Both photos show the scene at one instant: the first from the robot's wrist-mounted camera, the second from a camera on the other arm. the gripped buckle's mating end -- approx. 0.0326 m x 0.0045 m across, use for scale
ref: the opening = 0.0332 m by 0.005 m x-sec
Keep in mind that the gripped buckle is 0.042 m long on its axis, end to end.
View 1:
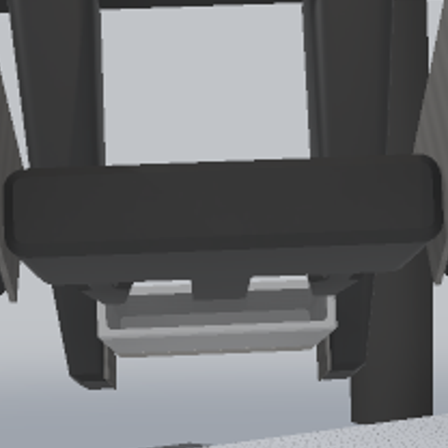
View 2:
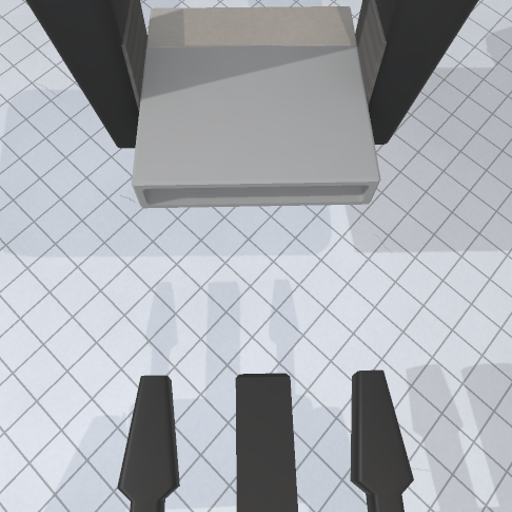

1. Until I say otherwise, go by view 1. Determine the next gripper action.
It's lined up and straight, so push it straight in.

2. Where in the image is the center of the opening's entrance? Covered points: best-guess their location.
(216, 308)

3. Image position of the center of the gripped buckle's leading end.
(218, 282)

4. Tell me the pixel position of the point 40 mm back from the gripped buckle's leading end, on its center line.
(223, 209)

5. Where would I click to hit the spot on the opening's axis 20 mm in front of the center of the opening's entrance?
(218, 288)

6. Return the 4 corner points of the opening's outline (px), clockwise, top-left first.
(105, 296), (326, 287), (328, 320), (106, 329)

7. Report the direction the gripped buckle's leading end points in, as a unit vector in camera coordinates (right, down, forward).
[-0.02, 0.05, 1.00]

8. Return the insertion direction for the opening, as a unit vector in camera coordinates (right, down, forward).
[-0.02, 0.05, 1.00]

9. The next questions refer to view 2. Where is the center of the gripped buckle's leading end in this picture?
(262, 375)

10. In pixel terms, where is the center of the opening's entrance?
(256, 195)

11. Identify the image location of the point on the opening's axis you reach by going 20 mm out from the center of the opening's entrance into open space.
(260, 330)

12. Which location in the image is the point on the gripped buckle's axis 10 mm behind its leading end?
(265, 468)

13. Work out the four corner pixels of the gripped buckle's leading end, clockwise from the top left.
(139, 375), (384, 369), (376, 376), (146, 381)

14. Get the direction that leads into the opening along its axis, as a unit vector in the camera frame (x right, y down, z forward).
[-0.02, -0.87, 0.49]

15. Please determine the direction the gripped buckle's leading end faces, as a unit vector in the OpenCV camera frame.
[-0.02, -0.87, 0.49]

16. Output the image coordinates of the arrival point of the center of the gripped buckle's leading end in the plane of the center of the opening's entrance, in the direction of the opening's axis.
(256, 195)

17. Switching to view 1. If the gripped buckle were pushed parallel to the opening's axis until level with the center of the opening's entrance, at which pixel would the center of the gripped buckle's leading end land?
(216, 308)
